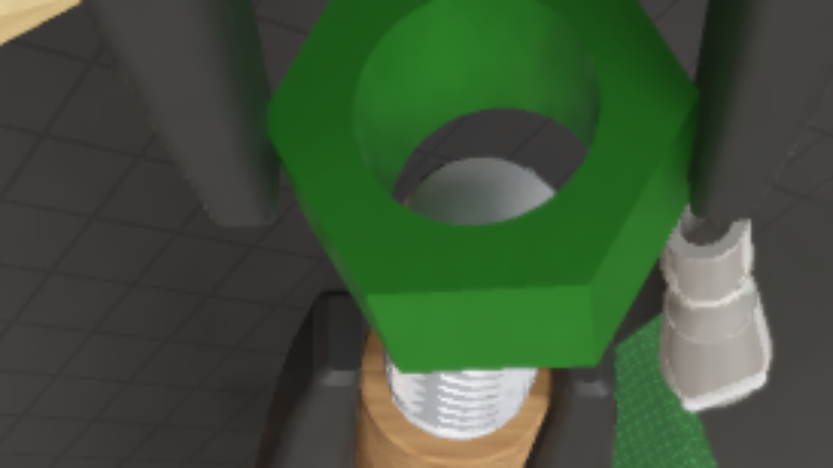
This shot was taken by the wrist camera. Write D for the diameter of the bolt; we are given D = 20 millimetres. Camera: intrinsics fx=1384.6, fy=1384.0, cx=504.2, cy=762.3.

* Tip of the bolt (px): (487, 237)
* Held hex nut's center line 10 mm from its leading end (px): (485, 152)
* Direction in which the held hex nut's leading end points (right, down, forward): [0.10, 0.11, 0.99]
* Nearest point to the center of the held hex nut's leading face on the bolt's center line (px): (505, 156)
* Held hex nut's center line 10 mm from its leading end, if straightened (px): (510, 151)
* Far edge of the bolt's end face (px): (504, 160)
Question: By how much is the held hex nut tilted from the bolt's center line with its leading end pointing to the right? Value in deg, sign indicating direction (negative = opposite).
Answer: 12.3
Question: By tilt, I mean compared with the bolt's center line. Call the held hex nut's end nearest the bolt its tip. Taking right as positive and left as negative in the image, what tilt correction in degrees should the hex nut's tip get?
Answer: -12.3°
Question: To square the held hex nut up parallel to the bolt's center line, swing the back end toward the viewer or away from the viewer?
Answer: Away
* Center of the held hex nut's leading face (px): (497, 210)
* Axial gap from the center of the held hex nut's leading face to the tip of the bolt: 15.5 mm
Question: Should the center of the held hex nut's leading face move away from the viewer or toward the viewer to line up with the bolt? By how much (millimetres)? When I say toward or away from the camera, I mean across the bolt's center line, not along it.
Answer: 5.5 mm away
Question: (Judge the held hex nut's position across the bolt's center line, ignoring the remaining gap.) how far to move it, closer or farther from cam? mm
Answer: farther, 5.5 mm
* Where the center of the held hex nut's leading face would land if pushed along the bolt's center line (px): (479, 285)
